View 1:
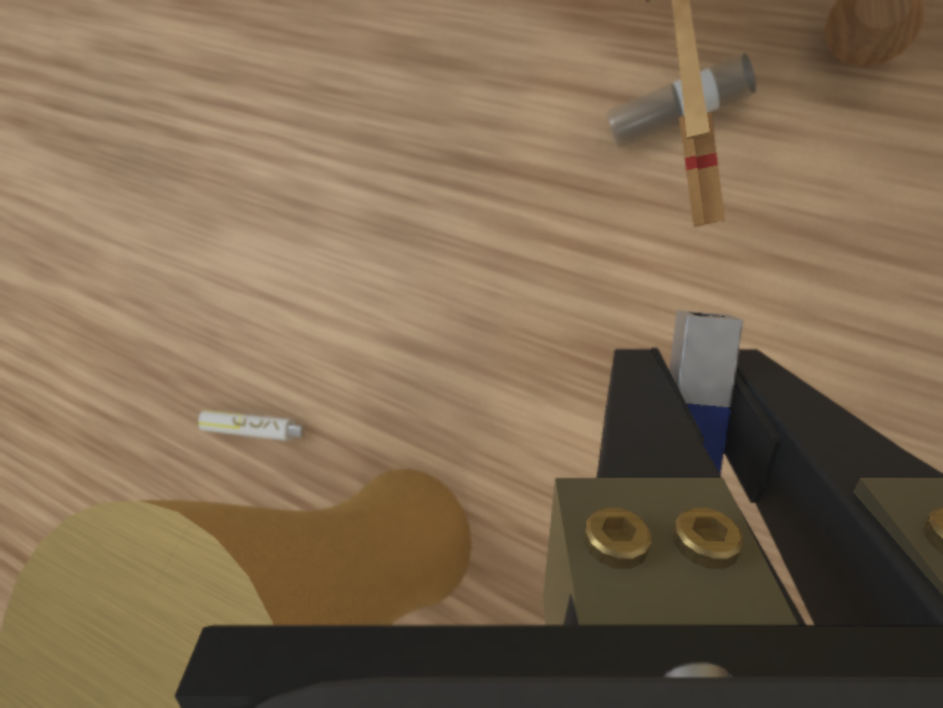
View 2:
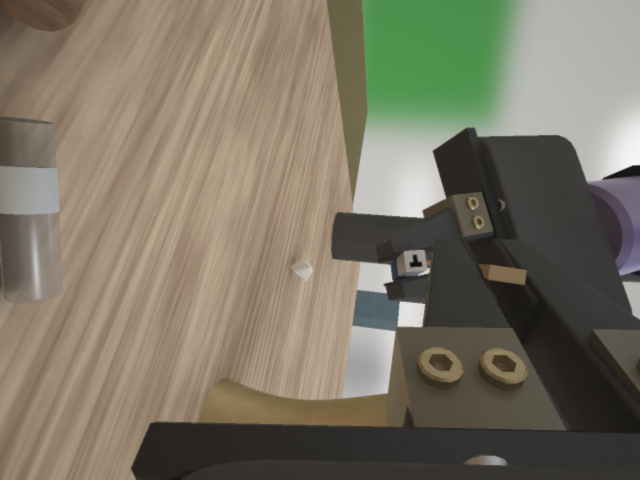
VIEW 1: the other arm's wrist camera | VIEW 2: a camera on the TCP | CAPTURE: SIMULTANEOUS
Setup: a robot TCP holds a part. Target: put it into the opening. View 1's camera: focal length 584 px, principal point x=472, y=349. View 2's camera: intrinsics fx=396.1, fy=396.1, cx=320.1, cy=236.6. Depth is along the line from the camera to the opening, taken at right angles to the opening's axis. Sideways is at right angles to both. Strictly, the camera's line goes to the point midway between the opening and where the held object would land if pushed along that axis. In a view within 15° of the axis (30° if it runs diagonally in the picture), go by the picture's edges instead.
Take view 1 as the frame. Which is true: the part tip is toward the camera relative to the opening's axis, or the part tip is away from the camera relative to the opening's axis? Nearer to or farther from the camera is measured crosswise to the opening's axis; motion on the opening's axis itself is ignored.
toward

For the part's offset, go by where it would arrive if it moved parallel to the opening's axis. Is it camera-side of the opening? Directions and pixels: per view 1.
Yes.

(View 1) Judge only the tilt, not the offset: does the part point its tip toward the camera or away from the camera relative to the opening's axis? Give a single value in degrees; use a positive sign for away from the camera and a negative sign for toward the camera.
-1.3

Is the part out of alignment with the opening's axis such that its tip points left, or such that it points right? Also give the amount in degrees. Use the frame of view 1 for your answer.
right, 14.0 degrees

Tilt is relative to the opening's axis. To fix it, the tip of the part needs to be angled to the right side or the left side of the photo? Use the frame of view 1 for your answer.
It needs to be angled to the left side.
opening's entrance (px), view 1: x=708, y=315
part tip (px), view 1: x=709, y=223
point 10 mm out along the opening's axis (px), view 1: x=718, y=242
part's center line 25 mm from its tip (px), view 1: x=684, y=30
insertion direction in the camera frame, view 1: [-0.06, 0.98, 0.19]
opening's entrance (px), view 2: x=415, y=260
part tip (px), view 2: x=433, y=259
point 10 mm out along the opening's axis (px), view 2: x=423, y=255
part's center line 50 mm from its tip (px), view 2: x=499, y=273
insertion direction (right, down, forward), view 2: [-0.03, 0.24, 0.97]
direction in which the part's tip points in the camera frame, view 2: [0.03, 0.00, 1.00]
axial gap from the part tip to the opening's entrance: 12.3 mm
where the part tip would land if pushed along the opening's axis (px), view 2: x=422, y=266
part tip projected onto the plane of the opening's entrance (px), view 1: x=697, y=315
